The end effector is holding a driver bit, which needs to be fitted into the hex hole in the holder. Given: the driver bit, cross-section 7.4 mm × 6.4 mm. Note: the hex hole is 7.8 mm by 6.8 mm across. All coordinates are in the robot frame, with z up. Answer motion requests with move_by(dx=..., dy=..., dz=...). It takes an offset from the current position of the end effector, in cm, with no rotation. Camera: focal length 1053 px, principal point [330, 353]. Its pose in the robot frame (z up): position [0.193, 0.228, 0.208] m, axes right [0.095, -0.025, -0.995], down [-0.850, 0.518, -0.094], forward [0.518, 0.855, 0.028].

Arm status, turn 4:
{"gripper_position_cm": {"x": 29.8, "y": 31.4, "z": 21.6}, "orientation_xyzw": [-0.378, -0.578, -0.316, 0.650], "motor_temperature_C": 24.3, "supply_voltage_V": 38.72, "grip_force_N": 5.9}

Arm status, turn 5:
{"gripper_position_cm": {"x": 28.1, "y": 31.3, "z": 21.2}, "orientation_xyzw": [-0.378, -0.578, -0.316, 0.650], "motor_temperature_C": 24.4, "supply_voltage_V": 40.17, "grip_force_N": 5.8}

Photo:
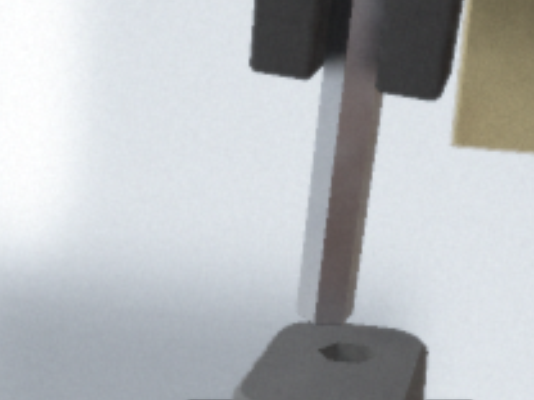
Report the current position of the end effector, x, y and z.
{"x": 28.1, "y": 31.3, "z": 21.2}

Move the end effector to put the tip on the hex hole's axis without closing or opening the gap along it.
move_by(dx=0.0, dy=0.0, dz=-0.3)

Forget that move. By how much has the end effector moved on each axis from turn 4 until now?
{"x": -1.7, "y": -0.1, "z": -0.4}

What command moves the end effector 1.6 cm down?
move_by(dx=0.0, dy=0.0, dz=-1.6)
